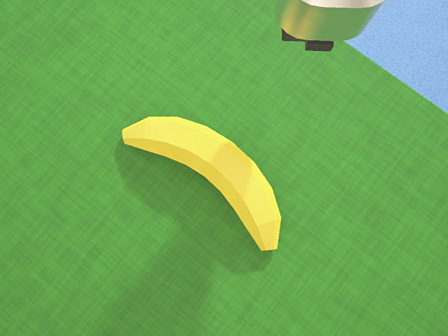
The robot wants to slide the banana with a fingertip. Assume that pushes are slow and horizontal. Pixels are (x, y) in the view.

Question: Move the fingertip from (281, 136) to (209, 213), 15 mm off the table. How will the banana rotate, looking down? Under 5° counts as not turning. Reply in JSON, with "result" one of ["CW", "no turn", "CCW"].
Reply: {"result": "CW"}
